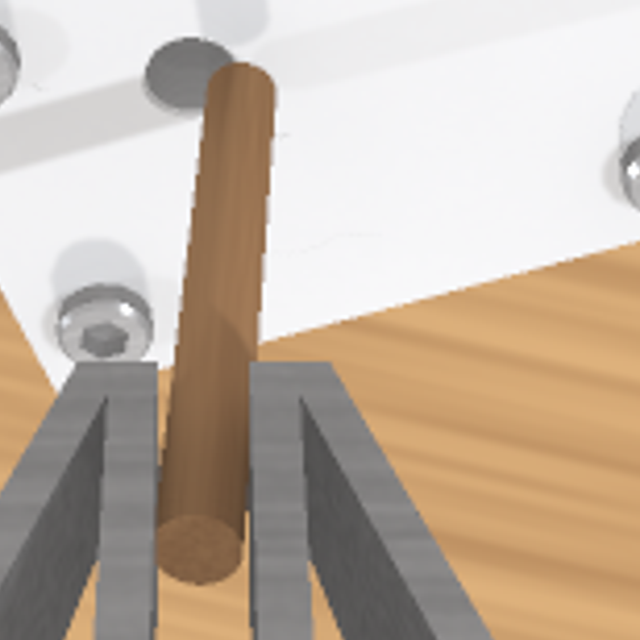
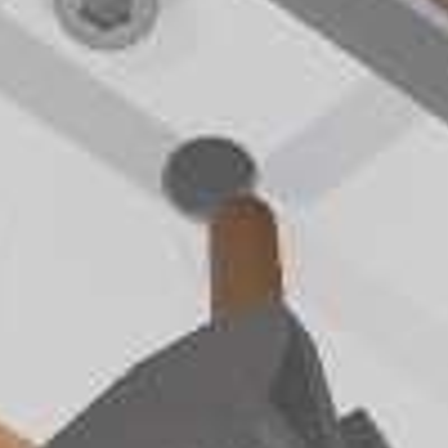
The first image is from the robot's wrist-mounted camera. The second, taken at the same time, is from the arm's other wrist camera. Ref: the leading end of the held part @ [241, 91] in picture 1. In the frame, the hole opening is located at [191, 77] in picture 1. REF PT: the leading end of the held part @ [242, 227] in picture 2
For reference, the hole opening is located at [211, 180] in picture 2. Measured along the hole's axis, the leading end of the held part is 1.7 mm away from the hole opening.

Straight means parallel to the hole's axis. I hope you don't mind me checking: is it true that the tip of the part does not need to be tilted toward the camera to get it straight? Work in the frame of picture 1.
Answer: No

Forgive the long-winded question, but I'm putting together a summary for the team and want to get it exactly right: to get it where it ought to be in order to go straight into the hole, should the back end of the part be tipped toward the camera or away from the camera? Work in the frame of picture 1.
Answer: Away

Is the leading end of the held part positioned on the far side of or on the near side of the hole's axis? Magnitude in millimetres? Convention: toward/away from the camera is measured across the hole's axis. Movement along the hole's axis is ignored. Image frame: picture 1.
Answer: 0 mm
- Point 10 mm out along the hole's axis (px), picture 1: [190, 189]
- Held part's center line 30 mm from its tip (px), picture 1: [207, 447]
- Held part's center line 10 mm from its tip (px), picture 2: [246, 286]
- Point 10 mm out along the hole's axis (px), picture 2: [208, 253]
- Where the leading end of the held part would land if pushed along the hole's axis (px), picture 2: [242, 215]
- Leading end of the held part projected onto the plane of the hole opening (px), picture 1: [241, 74]

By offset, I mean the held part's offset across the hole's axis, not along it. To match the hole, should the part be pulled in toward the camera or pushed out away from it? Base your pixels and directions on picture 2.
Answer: Pulled in

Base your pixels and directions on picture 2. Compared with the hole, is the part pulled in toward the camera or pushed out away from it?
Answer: Pushed out

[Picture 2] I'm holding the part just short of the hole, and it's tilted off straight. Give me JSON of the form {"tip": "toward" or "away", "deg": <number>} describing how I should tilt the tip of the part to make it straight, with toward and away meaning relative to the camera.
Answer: {"tip": "toward", "deg": 6}

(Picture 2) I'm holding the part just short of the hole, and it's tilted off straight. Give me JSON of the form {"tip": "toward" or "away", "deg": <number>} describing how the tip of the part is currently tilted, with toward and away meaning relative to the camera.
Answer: {"tip": "away", "deg": 6}
